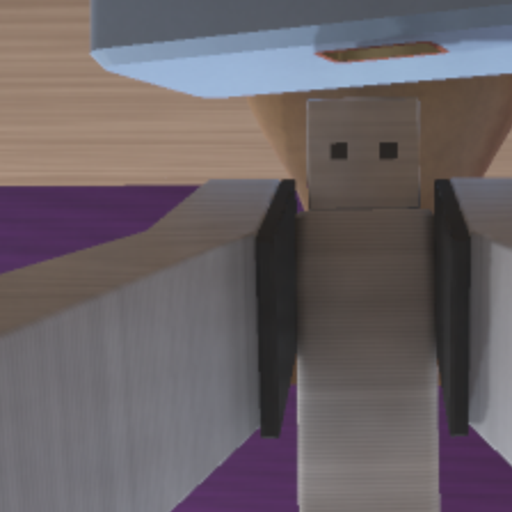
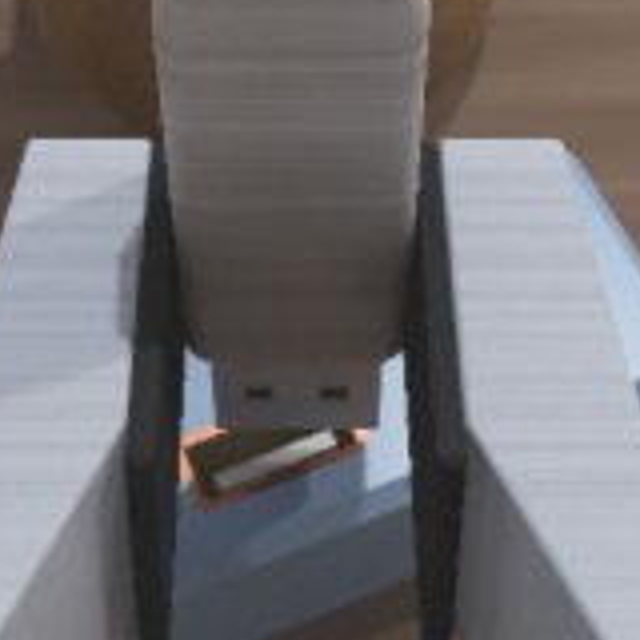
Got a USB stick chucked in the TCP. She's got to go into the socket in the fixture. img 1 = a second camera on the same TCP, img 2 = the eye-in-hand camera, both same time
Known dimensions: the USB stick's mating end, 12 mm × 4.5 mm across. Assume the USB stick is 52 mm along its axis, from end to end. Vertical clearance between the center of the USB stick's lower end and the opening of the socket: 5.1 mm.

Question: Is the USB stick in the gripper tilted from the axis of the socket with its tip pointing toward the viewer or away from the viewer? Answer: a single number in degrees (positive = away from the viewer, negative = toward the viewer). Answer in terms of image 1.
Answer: -1.1
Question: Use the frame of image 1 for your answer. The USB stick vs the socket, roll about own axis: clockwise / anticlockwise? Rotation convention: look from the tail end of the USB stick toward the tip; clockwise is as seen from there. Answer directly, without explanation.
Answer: Clockwise
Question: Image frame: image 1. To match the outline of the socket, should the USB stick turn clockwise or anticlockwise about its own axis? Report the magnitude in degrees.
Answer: 24.0° anticlockwise
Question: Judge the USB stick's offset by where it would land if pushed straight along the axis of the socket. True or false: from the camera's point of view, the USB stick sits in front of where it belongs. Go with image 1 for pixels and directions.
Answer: False
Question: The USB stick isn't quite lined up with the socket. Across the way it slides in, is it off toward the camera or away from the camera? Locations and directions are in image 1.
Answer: away
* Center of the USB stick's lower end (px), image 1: [363, 100]
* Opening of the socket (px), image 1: [381, 52]
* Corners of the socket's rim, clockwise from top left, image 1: [319, 53], [426, 42], [443, 51], [339, 61]
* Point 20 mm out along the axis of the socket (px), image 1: [382, 237]
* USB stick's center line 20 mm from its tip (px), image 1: [365, 285]
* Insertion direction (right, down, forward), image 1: [-0.01, -1.00, 0.05]
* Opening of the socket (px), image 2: [270, 445]
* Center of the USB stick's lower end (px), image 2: [297, 404]
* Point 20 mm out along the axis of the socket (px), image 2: [267, 310]
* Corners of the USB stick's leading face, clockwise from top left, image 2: [216, 378], [378, 377], [379, 431], [215, 431]
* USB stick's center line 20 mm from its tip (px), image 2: [294, 255]
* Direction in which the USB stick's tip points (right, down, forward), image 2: [0.01, 0.56, 0.83]
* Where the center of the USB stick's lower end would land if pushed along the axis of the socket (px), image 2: [297, 435]
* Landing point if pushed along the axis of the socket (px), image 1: [362, 54]
